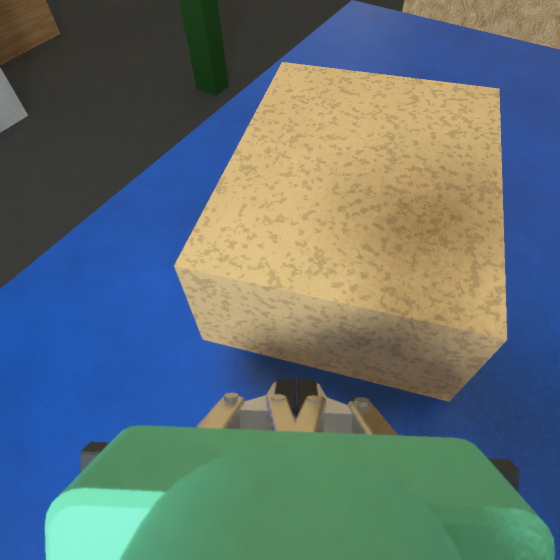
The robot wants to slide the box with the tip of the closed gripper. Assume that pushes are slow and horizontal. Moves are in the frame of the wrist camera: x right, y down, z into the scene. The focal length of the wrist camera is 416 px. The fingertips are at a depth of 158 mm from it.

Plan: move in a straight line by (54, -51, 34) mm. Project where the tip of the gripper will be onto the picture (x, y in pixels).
(409, 269)

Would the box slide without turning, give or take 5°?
No.
